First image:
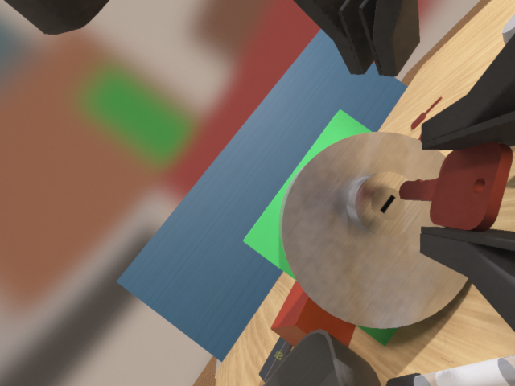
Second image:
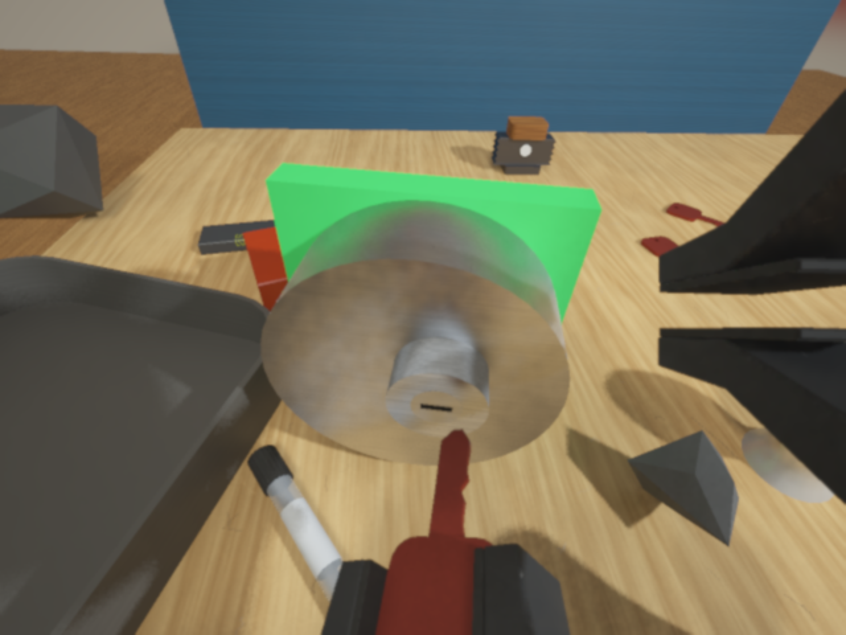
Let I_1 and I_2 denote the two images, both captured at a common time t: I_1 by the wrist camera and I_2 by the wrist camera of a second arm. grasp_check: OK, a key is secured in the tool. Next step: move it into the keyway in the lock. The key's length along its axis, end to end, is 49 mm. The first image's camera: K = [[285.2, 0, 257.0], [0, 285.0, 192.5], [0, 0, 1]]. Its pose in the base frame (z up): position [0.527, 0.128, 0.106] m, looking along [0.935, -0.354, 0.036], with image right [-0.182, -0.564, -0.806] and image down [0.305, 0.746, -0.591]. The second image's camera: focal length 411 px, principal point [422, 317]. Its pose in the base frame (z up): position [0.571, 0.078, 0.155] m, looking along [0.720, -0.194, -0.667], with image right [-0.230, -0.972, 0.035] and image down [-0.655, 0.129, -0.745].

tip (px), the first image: [401, 189]
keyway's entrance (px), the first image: [387, 204]
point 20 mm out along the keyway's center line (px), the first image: [411, 204]
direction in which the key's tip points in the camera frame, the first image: [0.04, 0.00, 1.00]
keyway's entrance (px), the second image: [436, 407]
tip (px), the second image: [458, 431]
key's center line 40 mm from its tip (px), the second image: [440, 619]
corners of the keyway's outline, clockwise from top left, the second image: [420, 403], [452, 407], [452, 412], [420, 408]
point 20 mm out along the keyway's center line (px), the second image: [428, 477]
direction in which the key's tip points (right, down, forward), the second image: [0.15, -0.66, 0.74]
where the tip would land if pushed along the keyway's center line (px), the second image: [460, 407]
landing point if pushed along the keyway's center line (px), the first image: [393, 190]
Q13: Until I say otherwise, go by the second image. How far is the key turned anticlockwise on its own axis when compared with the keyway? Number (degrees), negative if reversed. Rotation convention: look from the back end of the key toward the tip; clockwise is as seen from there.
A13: 21.6
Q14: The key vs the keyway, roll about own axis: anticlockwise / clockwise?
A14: anticlockwise
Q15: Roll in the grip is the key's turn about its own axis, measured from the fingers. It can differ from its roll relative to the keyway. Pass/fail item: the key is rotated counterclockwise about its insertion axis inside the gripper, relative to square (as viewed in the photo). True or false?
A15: False
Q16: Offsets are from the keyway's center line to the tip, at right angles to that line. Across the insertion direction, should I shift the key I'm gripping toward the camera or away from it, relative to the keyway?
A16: I should shift it away from the camera.
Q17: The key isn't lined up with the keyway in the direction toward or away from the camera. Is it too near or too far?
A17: Too near
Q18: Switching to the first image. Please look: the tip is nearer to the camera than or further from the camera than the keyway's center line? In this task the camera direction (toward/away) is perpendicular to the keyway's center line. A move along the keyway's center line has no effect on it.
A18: further
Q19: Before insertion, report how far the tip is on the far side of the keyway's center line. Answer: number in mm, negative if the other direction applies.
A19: 3
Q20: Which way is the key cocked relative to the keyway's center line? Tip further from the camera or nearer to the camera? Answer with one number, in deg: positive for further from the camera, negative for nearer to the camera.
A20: 0.8
